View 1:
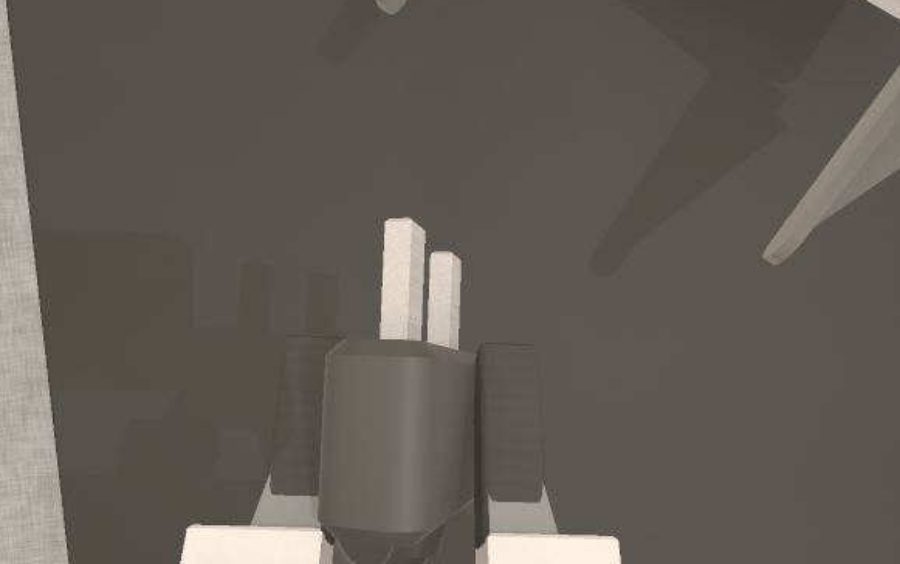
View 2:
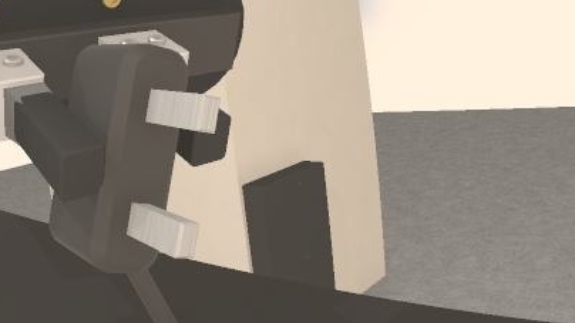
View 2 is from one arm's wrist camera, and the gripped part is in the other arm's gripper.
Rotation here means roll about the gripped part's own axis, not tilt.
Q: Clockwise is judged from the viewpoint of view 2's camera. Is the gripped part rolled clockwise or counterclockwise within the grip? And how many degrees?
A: Clockwise, 19°
